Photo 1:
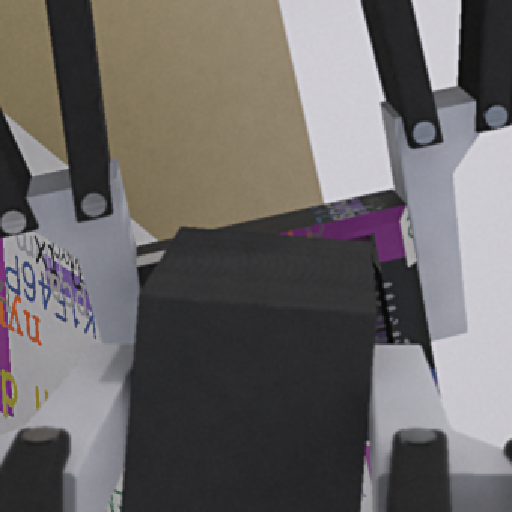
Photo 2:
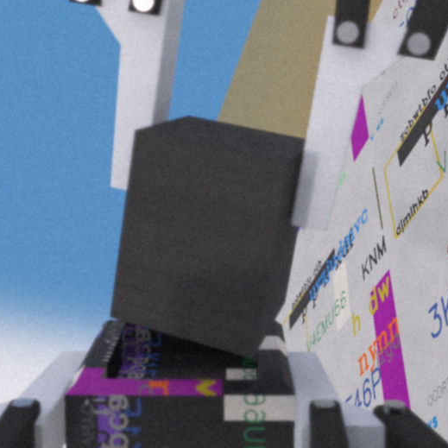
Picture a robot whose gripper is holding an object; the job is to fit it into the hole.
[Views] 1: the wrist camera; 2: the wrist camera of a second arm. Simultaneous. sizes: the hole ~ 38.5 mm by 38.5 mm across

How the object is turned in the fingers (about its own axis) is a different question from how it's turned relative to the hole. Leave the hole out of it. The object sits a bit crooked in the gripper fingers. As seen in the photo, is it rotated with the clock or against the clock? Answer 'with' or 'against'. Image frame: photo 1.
with
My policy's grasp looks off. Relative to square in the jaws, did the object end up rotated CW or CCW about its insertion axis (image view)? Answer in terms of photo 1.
CW
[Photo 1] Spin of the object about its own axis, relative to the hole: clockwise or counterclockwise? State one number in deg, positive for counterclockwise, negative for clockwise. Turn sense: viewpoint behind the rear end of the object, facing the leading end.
-15
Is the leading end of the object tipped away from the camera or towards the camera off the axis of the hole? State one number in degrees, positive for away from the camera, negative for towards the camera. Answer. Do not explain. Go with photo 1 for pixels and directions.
6
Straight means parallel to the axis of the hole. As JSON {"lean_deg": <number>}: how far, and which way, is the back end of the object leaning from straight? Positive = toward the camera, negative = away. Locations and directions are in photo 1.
{"lean_deg": 6}
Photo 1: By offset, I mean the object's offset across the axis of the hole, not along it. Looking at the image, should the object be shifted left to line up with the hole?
No
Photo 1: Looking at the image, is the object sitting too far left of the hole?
Yes
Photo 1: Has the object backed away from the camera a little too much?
No
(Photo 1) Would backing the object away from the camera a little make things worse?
No
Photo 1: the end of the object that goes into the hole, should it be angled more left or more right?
left
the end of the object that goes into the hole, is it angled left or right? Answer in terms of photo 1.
right
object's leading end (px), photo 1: (267, 328)
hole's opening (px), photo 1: (297, 348)
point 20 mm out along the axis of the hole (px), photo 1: (311, 389)
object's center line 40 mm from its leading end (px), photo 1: (250, 410)
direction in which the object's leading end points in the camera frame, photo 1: [-0.01, -0.01, 1.00]
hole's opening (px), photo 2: (185, 347)
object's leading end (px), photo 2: (203, 309)
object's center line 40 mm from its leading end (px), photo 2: (228, 155)
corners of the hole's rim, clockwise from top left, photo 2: (126, 321), (255, 322), (259, 379), (99, 378)
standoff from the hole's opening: 14.3 mm
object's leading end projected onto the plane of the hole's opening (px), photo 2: (203, 364)
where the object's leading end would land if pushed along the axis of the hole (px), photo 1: (260, 302)
